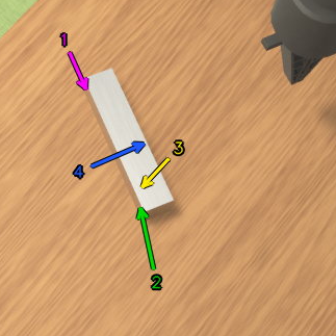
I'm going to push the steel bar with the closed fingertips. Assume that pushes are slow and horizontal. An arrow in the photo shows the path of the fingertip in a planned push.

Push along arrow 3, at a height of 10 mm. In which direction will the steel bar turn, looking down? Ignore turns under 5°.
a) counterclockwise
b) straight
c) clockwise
c
